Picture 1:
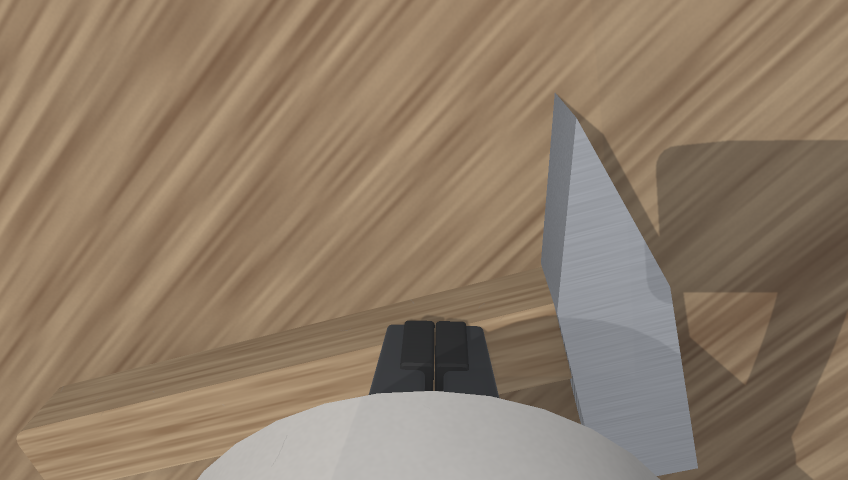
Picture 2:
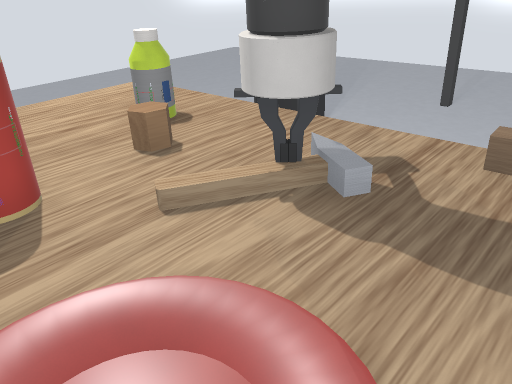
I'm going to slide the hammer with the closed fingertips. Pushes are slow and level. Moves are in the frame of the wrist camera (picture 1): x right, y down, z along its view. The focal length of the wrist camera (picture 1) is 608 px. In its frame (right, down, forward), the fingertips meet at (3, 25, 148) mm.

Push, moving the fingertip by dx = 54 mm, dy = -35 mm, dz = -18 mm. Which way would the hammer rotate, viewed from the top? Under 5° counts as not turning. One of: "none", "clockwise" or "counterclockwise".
clockwise
